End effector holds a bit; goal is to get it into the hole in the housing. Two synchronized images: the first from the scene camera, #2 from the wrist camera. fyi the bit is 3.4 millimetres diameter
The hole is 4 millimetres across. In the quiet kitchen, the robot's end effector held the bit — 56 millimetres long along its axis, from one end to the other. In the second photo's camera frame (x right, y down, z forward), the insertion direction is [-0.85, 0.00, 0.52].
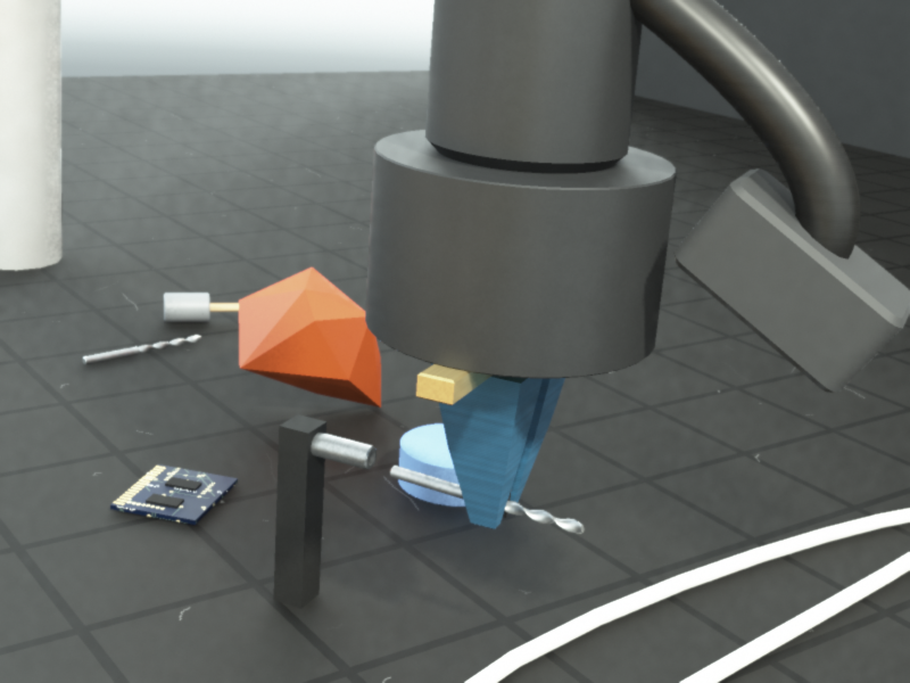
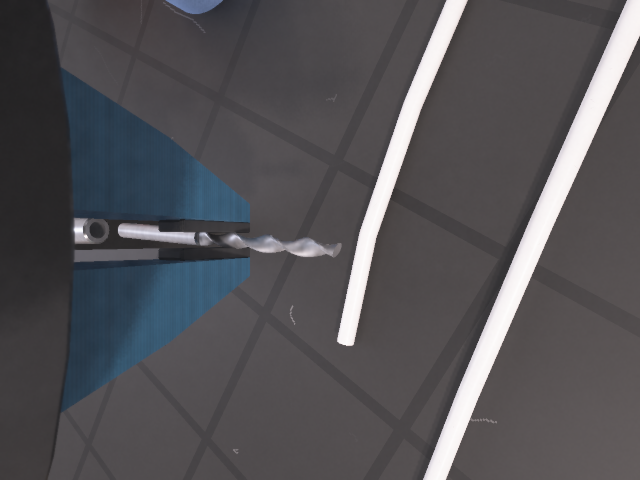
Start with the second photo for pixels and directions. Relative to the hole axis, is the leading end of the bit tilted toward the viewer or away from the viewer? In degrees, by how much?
0°

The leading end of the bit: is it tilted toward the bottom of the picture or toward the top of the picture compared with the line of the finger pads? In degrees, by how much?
4° up

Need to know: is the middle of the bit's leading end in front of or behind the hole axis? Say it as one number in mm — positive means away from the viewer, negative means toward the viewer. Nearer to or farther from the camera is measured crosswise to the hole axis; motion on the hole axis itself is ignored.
2.2

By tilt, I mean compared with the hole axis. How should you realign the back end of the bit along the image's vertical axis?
Tilt it up

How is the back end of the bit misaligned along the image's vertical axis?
Tilted down
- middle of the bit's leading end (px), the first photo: (392,471)
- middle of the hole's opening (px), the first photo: (371,458)
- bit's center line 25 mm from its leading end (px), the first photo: (473,495)
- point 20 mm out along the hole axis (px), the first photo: (437,475)
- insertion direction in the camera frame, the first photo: [-0.91, -0.19, 0.38]
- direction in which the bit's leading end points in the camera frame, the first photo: [-0.87, -0.21, 0.44]
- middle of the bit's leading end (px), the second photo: (123,230)
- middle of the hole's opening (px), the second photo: (97,229)
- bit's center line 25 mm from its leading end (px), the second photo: (200,237)
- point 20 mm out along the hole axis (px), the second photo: (153,228)
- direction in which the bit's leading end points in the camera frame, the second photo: [-0.85, -0.07, 0.52]
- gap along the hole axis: 6.7 mm
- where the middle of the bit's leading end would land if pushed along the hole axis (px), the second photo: (106,230)
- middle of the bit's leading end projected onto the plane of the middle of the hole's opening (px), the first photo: (371,465)

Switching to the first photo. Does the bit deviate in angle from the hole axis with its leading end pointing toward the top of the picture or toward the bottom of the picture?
up

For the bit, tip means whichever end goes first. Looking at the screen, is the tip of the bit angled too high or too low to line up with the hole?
Too high
